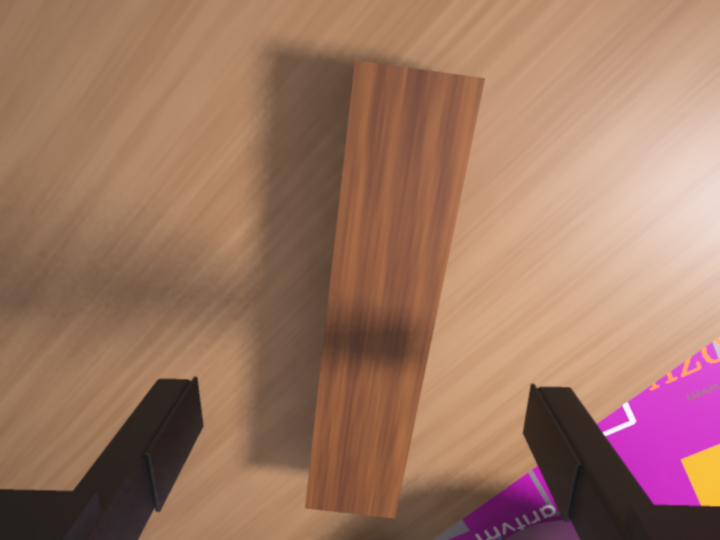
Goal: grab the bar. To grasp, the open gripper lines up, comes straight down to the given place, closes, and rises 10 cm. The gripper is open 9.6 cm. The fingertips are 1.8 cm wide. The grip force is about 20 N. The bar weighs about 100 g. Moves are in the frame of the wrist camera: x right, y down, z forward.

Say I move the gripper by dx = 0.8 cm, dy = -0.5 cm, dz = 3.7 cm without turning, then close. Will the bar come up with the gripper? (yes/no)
yes

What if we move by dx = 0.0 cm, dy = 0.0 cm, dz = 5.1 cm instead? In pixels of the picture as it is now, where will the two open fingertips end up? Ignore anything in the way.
[244, 365] and [480, 370]

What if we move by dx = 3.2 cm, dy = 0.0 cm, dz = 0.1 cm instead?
[310, 400] and [633, 407]

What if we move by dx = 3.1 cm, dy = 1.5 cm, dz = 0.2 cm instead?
[304, 447] and [625, 455]

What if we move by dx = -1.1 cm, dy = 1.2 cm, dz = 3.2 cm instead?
[201, 408] and [464, 414]

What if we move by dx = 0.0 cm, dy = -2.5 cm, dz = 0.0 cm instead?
[201, 318] and [526, 324]

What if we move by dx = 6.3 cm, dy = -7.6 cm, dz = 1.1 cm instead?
[408, 155] and [710, 159]

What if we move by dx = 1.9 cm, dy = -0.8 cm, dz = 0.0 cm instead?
[265, 374] and [590, 380]
